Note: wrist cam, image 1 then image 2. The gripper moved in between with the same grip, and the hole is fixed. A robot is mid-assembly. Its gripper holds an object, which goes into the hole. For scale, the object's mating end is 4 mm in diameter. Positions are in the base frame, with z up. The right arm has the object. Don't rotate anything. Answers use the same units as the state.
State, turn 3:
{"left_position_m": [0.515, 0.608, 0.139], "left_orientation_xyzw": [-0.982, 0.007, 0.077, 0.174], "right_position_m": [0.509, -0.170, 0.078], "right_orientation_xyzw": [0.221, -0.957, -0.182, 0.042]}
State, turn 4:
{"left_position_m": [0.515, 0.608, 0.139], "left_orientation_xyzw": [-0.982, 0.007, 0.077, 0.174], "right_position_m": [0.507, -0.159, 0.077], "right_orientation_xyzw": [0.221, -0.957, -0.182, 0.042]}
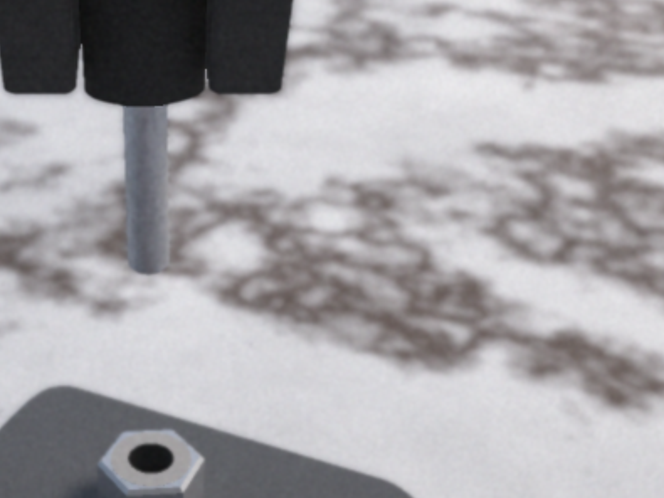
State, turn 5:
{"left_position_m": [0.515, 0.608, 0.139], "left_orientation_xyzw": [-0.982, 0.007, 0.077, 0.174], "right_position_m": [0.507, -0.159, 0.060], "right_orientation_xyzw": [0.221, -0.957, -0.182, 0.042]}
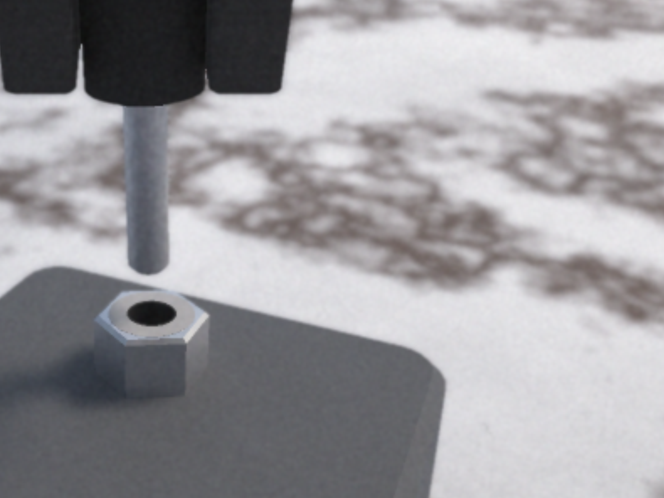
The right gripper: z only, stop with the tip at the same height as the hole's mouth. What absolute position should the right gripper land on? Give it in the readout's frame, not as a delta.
[0.507, -0.159, 0.056]

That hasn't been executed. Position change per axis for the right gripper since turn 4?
[0.000, 0.000, -0.017]
